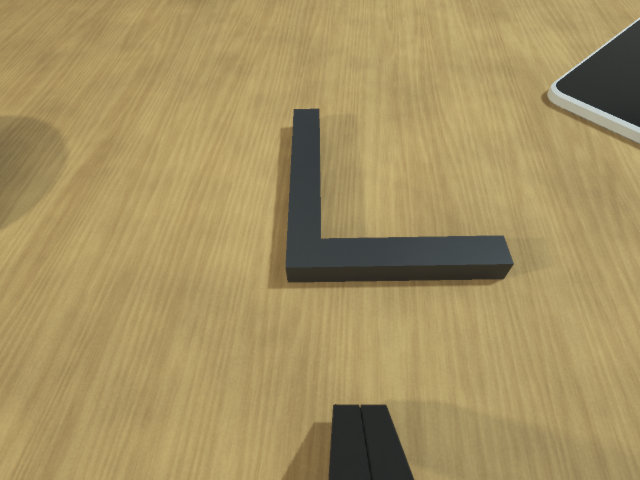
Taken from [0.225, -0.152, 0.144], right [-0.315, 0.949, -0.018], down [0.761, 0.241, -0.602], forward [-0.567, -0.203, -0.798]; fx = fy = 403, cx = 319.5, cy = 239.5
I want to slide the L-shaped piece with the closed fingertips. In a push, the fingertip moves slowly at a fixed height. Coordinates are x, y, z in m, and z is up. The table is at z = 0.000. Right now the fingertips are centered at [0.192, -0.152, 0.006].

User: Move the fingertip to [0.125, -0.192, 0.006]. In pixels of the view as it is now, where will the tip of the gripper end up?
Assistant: [309, 235]

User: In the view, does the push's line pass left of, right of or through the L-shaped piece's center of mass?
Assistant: Left of it

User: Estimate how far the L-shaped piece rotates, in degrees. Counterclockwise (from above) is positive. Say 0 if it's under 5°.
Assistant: -9
